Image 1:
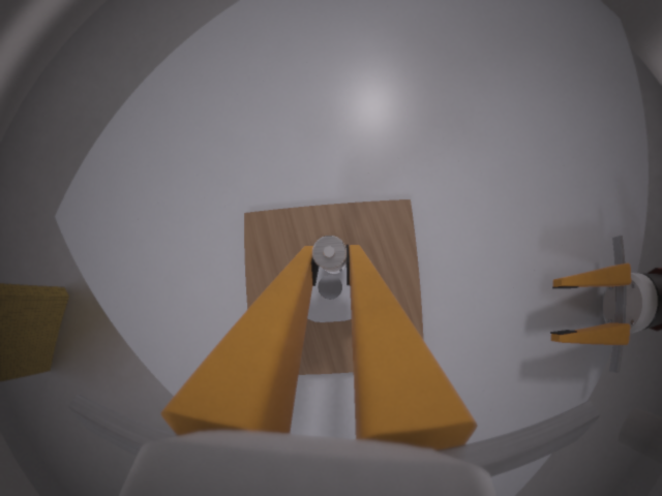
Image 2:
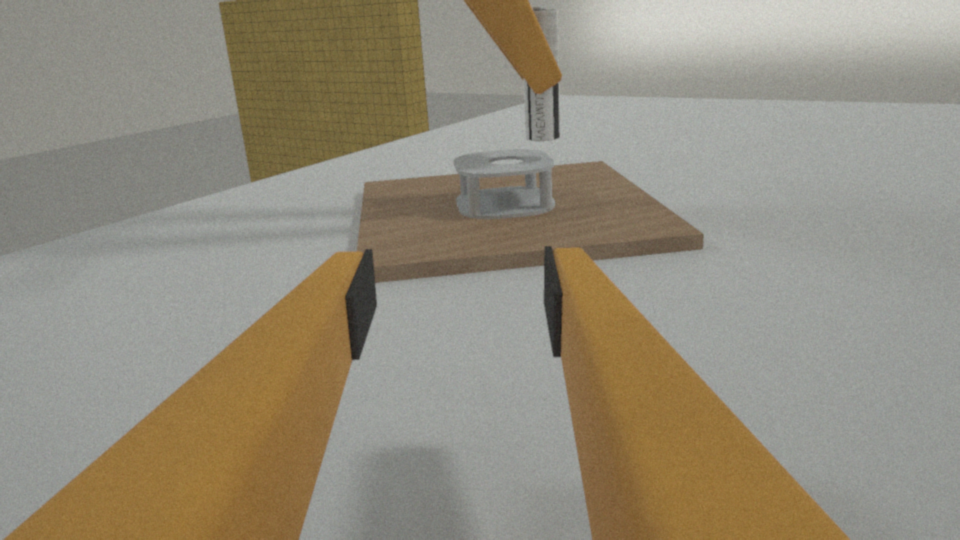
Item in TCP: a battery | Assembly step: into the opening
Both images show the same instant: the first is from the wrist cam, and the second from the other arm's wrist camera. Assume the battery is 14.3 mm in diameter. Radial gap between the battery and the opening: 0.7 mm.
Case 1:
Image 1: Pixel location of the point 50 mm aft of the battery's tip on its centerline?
(329, 252)
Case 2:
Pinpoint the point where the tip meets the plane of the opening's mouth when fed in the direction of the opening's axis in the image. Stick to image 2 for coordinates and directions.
(543, 158)
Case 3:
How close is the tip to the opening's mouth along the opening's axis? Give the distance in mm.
8.7 mm
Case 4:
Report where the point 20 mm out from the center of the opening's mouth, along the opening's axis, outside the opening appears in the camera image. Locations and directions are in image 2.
(504, 112)
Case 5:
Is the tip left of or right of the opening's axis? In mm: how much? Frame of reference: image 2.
Right, 15.4 mm
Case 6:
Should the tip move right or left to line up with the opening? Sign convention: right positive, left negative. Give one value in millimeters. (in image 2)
-15.4
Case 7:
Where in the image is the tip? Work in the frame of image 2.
(543, 138)
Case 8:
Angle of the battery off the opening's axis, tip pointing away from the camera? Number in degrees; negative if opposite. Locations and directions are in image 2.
0
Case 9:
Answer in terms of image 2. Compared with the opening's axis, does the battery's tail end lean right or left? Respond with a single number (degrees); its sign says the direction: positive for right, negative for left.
0
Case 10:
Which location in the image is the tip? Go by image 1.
(334, 262)
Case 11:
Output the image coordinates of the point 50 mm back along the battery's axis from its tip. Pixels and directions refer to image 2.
(539, 10)
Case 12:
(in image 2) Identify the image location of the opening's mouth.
(506, 160)
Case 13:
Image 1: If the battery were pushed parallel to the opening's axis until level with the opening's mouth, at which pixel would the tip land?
(334, 263)
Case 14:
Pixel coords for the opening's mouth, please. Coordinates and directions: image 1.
(330, 287)
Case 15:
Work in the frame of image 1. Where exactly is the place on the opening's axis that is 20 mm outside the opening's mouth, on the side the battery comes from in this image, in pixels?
(328, 287)
